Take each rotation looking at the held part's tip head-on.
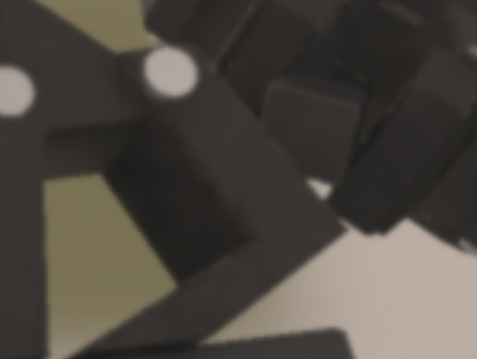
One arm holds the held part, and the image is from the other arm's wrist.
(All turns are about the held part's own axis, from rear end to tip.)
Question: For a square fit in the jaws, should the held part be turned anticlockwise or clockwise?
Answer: clockwise
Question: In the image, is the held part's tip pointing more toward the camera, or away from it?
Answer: toward
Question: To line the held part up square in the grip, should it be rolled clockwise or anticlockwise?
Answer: clockwise
